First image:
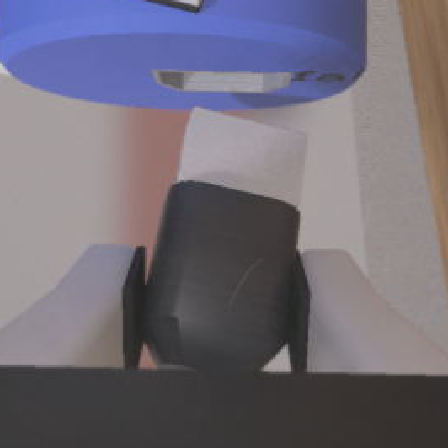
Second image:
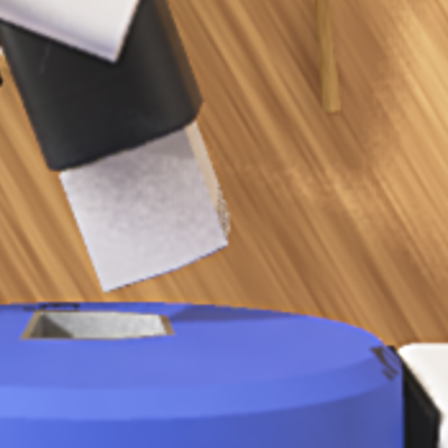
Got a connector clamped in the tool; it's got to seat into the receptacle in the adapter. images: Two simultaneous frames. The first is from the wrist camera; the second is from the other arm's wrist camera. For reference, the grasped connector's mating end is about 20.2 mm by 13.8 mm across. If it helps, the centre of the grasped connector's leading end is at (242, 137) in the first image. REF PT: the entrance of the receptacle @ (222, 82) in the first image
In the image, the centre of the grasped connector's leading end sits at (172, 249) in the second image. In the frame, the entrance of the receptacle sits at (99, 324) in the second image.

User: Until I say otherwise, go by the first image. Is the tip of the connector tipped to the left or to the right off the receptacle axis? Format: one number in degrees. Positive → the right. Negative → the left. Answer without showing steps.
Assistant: 7.6
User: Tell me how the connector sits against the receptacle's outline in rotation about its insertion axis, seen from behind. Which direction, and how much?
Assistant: Clockwise, 10.1 degrees
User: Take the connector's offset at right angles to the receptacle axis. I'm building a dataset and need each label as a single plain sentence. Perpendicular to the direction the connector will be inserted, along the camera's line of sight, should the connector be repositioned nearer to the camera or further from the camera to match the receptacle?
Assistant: It should be repositioned nearer to the camera.
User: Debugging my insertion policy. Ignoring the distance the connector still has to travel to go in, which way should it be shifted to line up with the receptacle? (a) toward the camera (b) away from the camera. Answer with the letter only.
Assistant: a
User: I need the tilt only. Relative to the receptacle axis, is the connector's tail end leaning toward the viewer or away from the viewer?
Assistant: Toward
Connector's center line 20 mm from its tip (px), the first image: (224, 241)
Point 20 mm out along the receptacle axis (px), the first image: (219, 201)
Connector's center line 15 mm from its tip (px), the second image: (127, 128)
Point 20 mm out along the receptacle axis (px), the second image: (99, 145)
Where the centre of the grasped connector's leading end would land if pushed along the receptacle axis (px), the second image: (172, 319)
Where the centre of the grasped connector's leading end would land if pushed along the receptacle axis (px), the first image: (243, 92)
